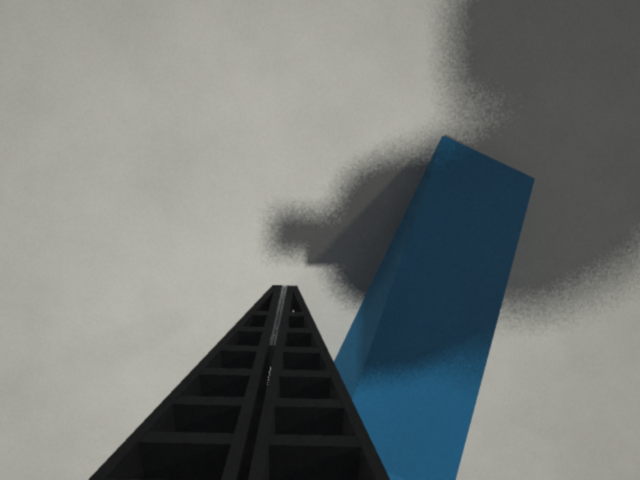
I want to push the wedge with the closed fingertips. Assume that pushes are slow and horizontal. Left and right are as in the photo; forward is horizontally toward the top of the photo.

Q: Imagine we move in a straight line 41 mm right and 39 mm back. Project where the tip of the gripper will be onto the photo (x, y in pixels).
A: (401, 399)

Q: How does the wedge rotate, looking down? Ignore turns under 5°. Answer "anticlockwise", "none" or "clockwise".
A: anticlockwise
